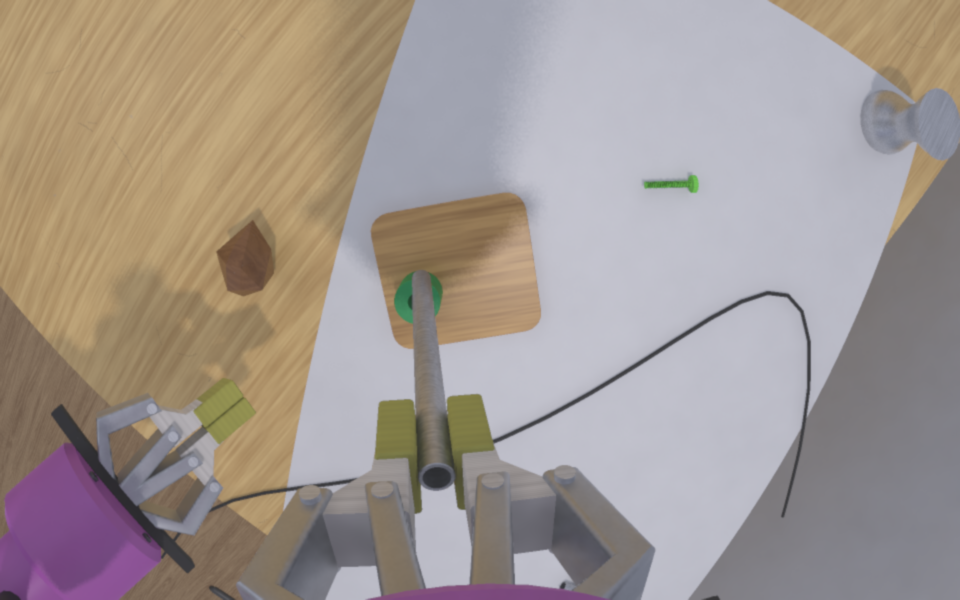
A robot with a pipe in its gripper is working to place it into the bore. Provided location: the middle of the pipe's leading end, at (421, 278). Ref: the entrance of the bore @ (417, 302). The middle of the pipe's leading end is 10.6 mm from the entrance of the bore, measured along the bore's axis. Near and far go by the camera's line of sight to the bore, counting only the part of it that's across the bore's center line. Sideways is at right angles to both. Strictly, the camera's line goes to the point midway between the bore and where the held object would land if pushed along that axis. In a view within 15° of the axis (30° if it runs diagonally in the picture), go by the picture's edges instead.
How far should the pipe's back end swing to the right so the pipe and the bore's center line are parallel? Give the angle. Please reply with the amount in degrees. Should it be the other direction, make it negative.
-8
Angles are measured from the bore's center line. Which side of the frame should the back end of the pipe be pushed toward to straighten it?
Left
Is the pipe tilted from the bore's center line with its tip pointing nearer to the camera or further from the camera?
Nearer
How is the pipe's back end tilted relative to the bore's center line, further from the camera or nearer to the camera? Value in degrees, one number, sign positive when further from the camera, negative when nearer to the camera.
2
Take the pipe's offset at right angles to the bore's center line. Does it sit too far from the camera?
No.
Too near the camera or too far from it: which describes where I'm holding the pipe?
Too near the camera.
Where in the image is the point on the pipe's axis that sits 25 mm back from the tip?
(422, 297)
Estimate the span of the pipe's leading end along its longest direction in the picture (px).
18
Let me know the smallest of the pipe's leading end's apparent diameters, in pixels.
17
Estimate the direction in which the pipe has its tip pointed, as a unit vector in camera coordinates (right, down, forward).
[-0.13, -0.36, 0.92]
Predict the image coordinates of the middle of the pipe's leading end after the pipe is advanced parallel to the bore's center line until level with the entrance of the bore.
(423, 273)
